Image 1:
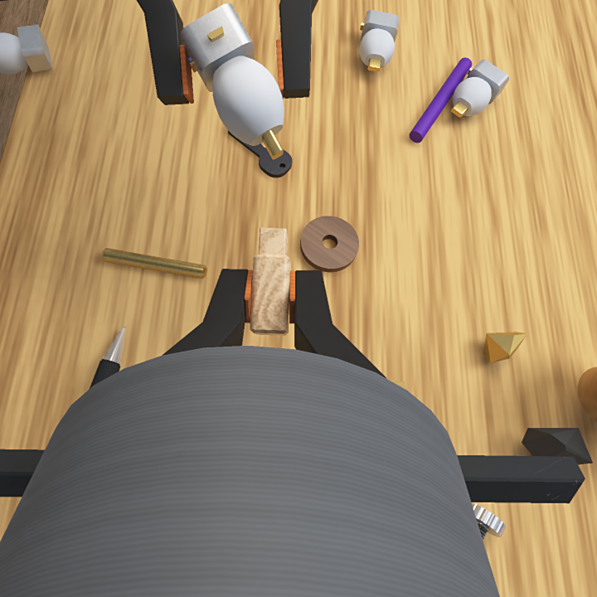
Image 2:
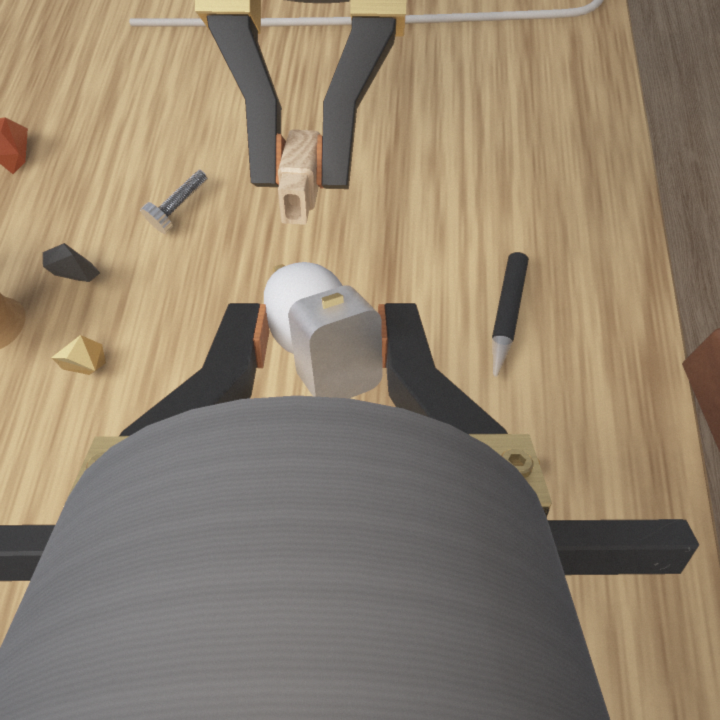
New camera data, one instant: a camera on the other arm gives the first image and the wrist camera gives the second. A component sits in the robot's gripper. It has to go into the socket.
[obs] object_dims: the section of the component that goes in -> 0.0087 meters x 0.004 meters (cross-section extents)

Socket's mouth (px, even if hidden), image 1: [274, 233]
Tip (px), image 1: [278, 155]
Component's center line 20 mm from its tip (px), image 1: [247, 100]
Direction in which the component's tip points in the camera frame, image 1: [0.49, 0.86, 0.12]
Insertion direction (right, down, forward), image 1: [-0.04, 0.99, -0.11]
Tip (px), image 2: [280, 277]
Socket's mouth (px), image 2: [292, 207]
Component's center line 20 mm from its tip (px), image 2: [307, 311]
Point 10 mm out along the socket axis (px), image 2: [287, 227]
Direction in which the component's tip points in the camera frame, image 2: [-0.46, -0.55, 0.70]
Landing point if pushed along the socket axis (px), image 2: [293, 217]
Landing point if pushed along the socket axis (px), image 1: [274, 236]
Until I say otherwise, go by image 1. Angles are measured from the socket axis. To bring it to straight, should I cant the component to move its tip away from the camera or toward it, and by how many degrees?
Tip toward the camera, 13°
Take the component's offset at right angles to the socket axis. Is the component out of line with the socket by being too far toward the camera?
No
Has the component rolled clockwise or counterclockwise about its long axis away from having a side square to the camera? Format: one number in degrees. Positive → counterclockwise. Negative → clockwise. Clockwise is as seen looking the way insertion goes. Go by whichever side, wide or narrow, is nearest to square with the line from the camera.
6
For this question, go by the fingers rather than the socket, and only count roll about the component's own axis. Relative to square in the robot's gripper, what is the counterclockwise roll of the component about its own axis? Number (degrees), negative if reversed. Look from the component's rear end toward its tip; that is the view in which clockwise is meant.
4
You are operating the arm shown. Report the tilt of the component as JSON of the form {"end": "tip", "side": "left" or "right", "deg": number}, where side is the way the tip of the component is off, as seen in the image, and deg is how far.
{"end": "tip", "side": "right", "deg": 33}
